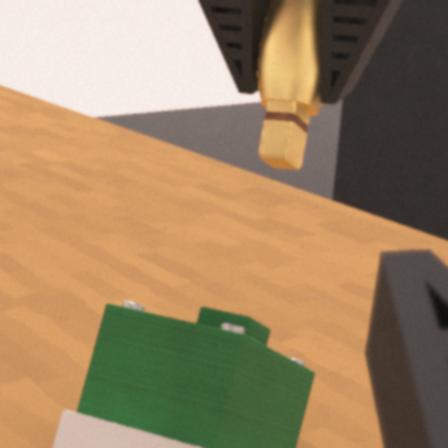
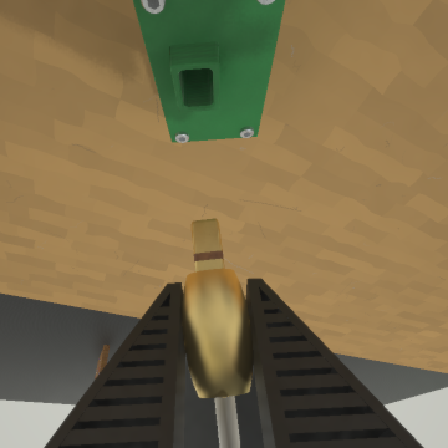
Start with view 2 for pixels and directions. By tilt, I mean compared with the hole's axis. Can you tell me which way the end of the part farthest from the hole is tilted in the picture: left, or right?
Right
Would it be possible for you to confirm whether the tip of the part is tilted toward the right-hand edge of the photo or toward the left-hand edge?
It is tilted toward the left-hand edge.
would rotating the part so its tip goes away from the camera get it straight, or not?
no
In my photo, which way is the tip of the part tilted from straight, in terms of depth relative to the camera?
Away from the camera
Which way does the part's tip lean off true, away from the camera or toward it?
Away
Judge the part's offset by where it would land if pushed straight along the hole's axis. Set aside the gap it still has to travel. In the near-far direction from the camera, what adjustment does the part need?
Move it nearer the camera.
